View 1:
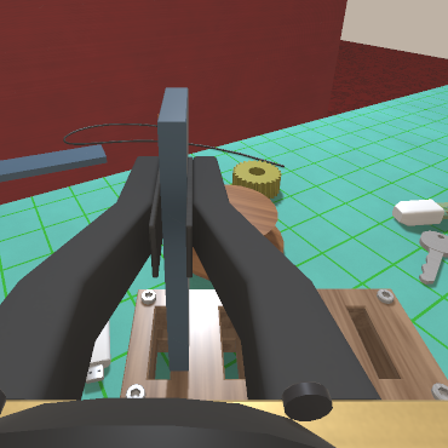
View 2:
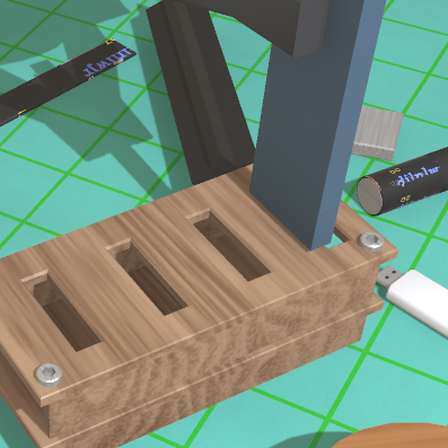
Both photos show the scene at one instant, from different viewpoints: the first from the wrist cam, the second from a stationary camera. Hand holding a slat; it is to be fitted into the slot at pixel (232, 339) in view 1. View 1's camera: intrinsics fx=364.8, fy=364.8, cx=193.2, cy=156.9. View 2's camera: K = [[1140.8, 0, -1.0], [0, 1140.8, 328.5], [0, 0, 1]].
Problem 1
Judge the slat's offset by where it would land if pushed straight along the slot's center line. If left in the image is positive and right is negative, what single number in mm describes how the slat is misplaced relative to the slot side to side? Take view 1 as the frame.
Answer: +20 mm
